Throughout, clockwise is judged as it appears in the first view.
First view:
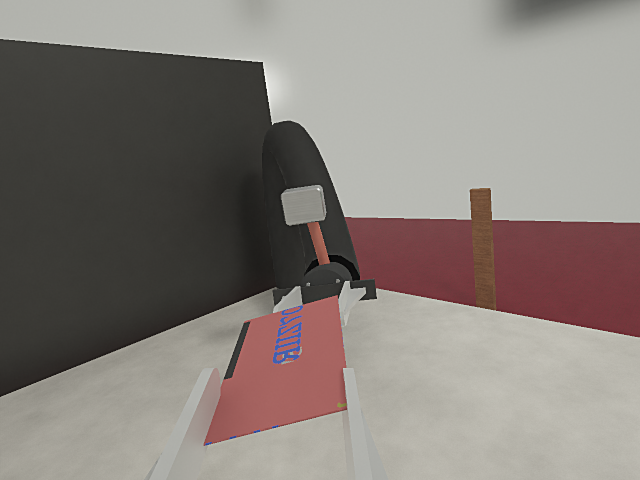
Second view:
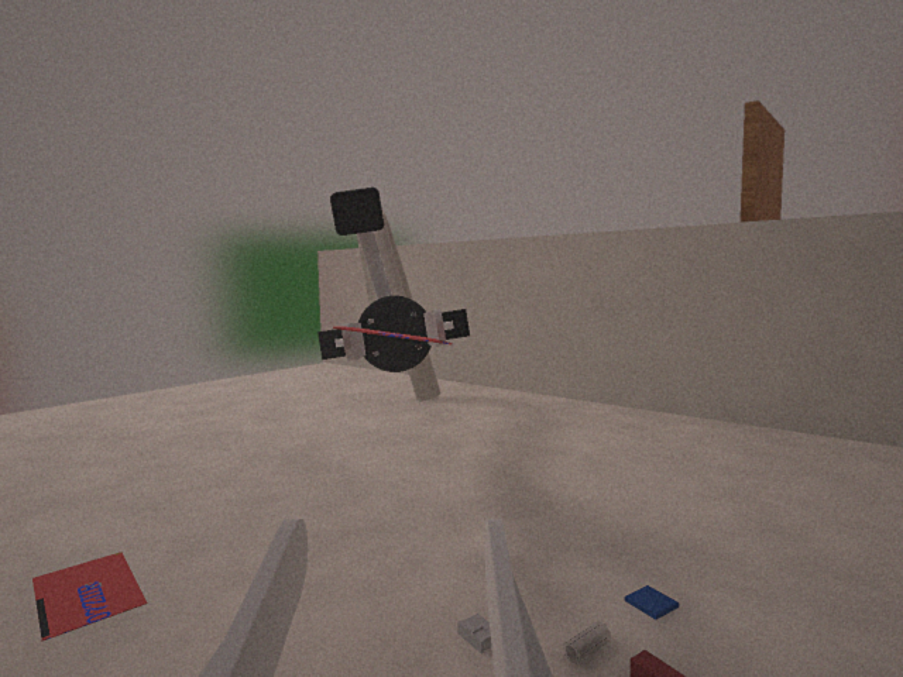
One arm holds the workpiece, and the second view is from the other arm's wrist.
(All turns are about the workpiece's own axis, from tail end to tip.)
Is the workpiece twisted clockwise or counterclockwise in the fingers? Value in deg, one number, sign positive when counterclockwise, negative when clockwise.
17

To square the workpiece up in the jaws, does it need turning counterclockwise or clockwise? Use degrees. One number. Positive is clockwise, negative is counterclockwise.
17
